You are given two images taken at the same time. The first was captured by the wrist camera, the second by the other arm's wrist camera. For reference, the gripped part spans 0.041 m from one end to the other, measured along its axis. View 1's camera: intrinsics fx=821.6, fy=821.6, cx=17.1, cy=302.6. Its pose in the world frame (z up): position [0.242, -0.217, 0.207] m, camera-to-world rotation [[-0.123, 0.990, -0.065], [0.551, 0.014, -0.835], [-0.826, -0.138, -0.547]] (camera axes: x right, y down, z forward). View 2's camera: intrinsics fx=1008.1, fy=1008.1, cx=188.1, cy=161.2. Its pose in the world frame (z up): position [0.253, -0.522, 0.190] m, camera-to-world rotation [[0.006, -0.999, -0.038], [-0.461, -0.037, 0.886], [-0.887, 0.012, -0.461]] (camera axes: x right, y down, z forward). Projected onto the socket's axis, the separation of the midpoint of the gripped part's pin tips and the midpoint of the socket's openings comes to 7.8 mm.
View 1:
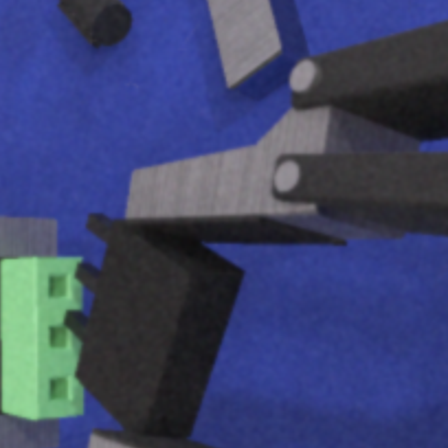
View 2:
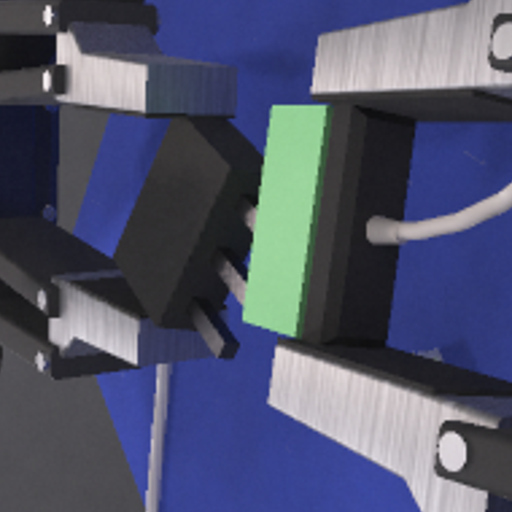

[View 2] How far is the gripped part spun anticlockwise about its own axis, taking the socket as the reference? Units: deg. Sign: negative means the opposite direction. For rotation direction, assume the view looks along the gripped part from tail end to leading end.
2
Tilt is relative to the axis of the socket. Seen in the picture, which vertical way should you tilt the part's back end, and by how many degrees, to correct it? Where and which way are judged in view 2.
Down, 26°
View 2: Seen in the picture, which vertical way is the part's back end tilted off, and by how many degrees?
Up, 26°
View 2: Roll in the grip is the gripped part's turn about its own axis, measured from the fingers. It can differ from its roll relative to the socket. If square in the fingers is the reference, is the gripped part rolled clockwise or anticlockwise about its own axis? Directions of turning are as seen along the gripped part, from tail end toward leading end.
Anticlockwise
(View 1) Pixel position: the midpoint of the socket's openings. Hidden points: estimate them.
(60, 337)
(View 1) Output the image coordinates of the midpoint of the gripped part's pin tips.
(82, 269)
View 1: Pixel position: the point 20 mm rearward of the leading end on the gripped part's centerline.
(130, 310)
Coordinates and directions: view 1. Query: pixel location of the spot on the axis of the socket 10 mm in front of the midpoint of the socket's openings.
(85, 339)
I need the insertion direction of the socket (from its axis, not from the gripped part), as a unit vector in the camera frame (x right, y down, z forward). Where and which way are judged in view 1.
[-0.51, -0.01, 0.86]
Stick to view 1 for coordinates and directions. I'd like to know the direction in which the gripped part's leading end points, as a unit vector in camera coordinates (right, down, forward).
[-0.45, -0.45, 0.77]
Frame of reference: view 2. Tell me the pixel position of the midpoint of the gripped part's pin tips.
(254, 299)
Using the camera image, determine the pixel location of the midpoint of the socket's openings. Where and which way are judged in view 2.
(287, 217)
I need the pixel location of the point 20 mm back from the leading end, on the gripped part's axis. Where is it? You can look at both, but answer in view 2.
(209, 240)
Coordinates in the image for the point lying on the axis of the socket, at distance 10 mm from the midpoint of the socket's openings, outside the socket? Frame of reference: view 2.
(255, 212)
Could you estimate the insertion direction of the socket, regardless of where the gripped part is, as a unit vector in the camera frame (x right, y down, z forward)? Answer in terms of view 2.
[0.50, 0.04, -0.86]
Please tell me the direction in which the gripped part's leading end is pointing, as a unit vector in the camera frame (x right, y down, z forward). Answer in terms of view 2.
[0.40, 0.48, -0.78]
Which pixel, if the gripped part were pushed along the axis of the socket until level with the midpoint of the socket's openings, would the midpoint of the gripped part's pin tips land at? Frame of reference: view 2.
(279, 305)
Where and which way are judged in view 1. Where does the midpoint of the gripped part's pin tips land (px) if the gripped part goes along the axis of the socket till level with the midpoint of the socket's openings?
(62, 270)
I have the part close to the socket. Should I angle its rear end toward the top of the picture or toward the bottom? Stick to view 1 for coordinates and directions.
Top
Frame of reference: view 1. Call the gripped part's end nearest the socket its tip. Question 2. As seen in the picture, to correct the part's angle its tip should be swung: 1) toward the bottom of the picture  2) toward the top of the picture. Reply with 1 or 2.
1
